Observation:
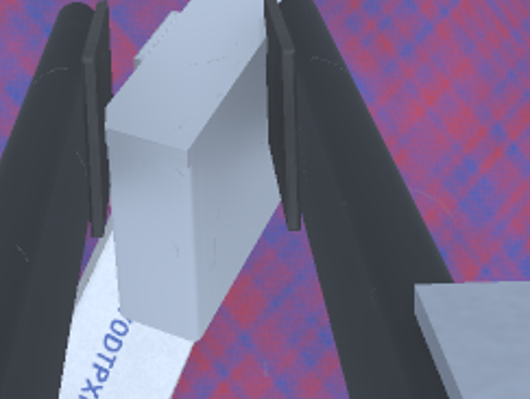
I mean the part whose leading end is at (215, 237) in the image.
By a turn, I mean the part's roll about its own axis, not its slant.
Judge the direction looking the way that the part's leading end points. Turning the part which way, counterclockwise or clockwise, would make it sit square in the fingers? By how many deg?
counterclockwise, 26°
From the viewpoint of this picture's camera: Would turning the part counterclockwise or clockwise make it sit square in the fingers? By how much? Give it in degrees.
counterclockwise, 26°
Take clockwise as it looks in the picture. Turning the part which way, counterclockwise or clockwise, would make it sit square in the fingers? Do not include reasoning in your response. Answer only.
counterclockwise
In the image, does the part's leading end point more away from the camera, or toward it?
away
